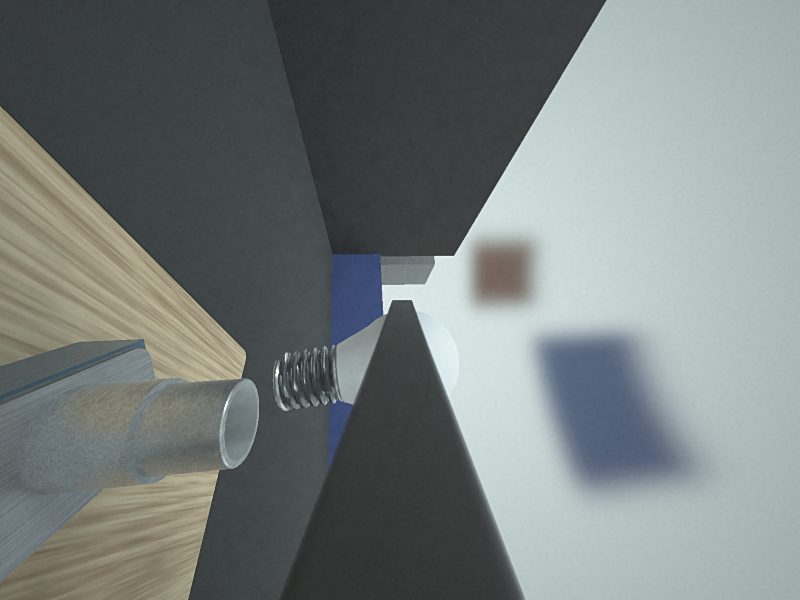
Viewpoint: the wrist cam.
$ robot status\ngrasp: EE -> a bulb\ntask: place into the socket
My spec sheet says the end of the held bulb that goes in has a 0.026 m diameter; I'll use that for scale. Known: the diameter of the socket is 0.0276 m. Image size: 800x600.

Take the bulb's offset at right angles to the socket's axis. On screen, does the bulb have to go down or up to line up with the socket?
Down
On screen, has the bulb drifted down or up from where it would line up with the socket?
Up
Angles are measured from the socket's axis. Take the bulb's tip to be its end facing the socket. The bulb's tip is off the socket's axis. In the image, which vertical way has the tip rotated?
Down
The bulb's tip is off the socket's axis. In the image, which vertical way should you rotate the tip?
Up
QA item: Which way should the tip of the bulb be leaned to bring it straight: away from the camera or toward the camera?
The tip should be leaned 3° toward the camera.
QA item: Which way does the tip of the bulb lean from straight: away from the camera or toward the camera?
The tip leans 3° away from the camera.
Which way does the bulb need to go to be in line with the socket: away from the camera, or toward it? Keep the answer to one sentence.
It needs to go toward the camera.
